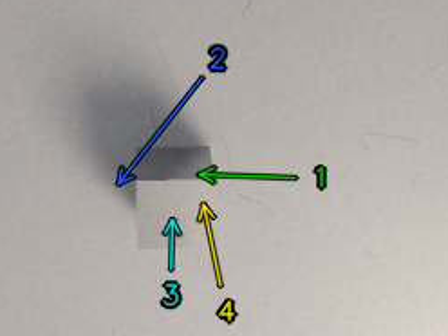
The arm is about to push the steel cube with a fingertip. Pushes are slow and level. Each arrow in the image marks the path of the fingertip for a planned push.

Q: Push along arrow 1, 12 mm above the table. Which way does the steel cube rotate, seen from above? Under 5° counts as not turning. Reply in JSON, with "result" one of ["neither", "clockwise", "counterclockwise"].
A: {"result": "counterclockwise"}
